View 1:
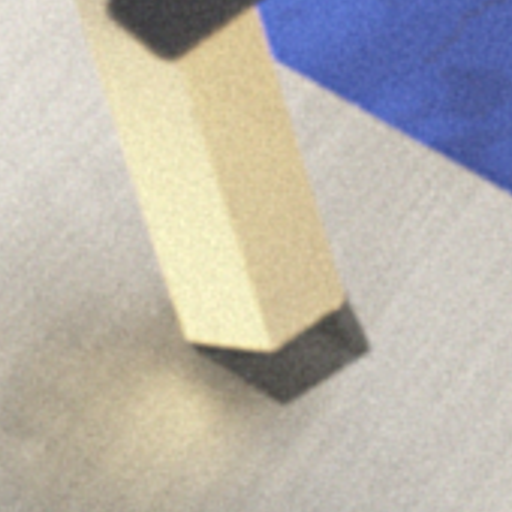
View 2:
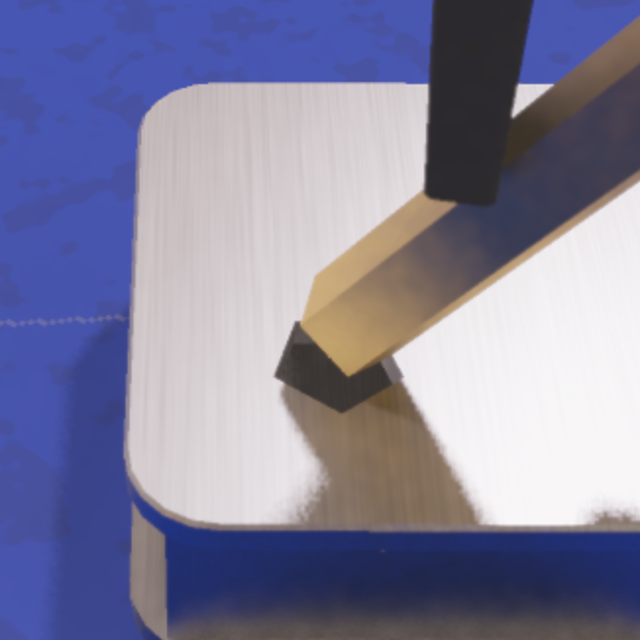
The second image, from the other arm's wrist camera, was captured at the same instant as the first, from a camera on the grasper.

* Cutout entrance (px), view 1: (277, 321)
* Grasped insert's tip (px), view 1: (265, 311)
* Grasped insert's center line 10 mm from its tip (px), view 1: (220, 170)
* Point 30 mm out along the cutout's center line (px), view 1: (345, 9)
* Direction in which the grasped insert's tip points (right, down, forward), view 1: [0.32, 0.89, 0.32]
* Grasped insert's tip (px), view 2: (341, 327)
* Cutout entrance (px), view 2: (337, 361)
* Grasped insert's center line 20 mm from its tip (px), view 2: (494, 213)
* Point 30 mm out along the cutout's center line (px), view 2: (364, 92)
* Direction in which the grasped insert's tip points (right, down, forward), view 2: [-0.54, 0.46, 0.70]
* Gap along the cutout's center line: 3 mm
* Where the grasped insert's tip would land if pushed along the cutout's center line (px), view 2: (339, 348)
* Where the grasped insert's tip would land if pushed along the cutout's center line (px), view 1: (260, 335)

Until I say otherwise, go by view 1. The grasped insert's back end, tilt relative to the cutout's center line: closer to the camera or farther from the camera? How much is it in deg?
23 degrees farther

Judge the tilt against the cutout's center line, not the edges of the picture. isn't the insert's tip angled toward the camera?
yes

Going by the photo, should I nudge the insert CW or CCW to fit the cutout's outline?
Nudge it 4° CW.

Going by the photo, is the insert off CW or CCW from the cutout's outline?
It's off 4° CCW.

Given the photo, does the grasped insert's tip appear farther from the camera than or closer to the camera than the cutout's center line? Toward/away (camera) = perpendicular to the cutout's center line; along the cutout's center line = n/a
Closer

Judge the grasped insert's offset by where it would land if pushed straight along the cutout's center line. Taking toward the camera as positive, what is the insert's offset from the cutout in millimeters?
1 mm

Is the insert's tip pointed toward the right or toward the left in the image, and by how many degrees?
Toward the right, 26°

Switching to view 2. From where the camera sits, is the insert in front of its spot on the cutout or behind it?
behind

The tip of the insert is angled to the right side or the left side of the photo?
It is angled to the left side.

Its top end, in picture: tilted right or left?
right
